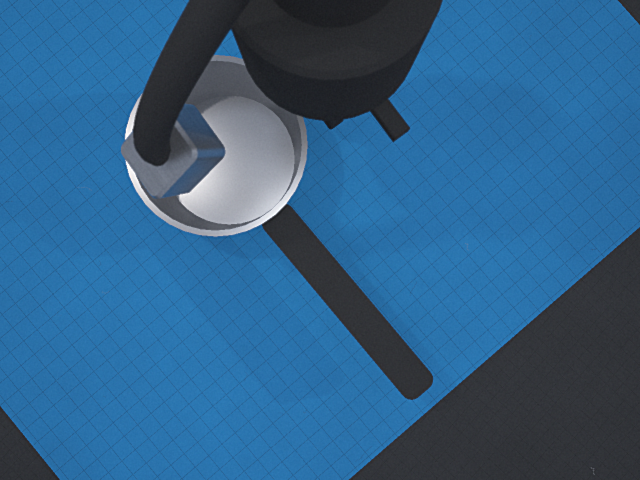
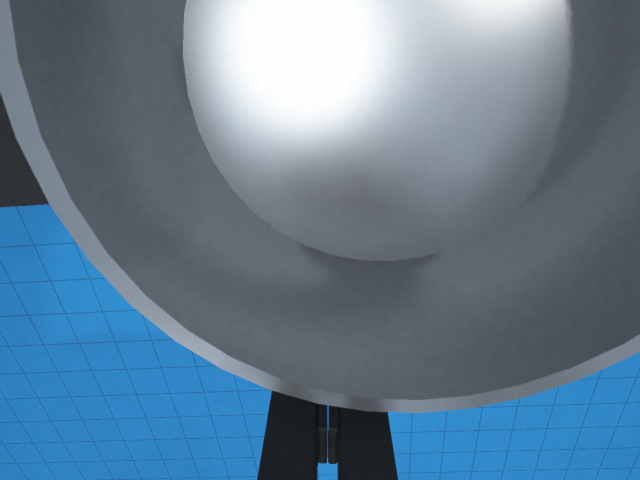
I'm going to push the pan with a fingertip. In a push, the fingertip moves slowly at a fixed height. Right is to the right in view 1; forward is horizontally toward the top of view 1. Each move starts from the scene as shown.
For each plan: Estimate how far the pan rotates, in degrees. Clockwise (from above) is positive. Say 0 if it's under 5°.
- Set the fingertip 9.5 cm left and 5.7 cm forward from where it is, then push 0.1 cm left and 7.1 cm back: -20
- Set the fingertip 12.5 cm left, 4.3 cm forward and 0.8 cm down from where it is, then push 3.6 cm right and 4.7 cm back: 0
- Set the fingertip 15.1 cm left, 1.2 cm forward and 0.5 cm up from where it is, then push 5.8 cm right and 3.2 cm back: 0
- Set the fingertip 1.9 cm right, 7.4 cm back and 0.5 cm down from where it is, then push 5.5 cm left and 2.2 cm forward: 0
